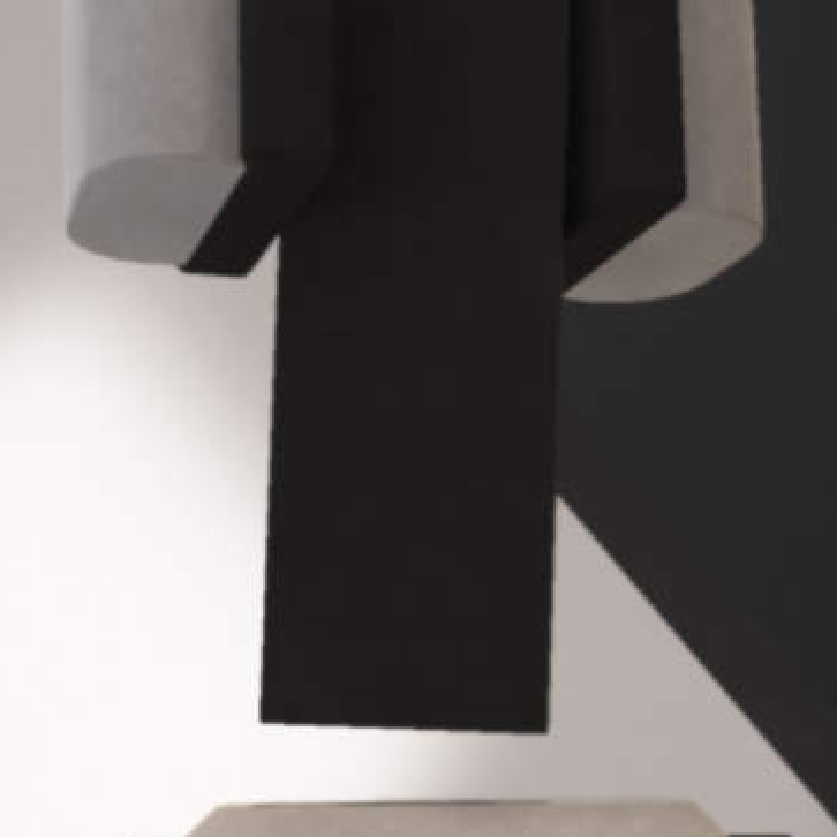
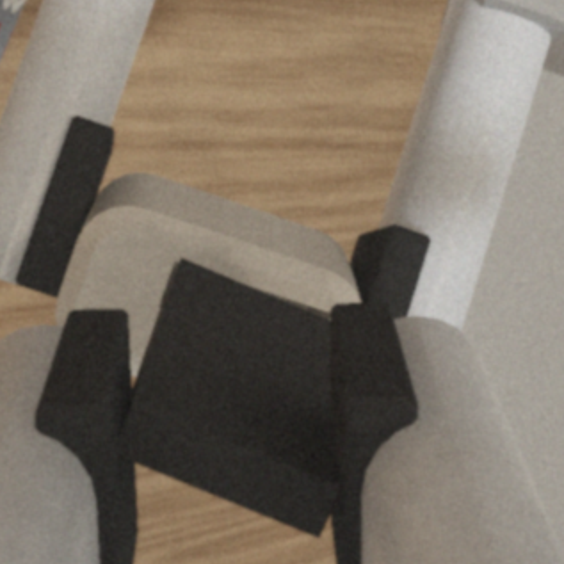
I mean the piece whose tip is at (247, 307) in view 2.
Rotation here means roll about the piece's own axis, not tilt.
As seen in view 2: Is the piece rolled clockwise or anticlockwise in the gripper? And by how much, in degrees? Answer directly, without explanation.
Clockwise, 24 deg

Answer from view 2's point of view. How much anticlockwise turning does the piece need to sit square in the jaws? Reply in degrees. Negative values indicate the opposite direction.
+24

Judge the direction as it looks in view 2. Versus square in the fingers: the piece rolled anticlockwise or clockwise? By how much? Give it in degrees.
Clockwise, 24 deg

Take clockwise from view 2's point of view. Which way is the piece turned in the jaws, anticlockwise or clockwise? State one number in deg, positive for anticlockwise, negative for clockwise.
-24
